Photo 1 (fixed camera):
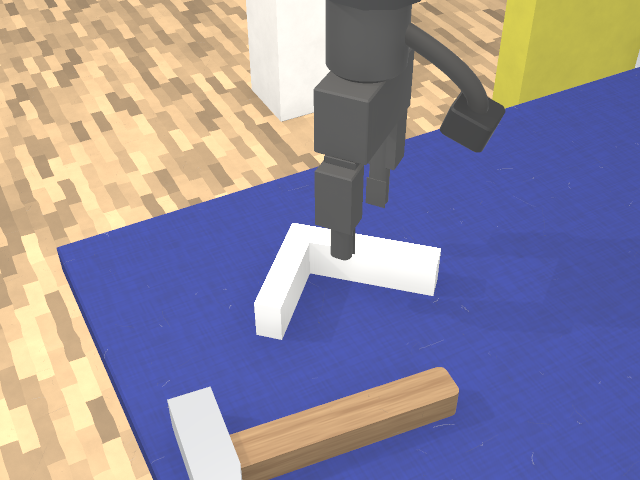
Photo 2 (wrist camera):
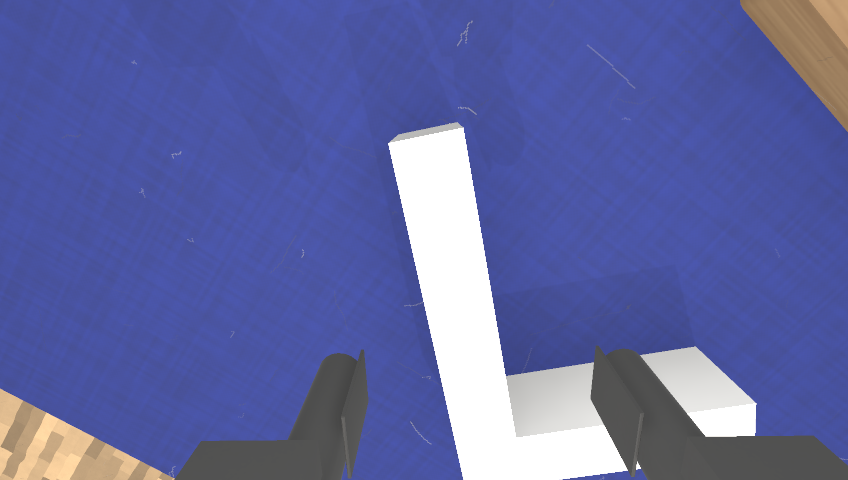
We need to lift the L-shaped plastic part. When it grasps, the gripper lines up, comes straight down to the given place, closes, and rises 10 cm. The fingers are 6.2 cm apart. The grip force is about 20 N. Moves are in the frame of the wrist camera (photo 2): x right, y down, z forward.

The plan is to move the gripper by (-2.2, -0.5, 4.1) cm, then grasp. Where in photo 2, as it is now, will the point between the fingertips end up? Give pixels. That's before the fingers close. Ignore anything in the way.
(404, 324)

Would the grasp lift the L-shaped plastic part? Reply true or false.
false

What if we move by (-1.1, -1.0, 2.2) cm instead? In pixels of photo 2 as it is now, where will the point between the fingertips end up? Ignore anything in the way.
(436, 321)

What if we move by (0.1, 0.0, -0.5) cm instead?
(484, 379)

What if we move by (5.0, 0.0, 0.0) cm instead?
(661, 374)

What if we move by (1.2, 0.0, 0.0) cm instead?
(523, 374)

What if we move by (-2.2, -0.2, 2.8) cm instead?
(404, 343)

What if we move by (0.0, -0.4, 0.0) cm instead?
(478, 359)

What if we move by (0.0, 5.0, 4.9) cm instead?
(462, 461)
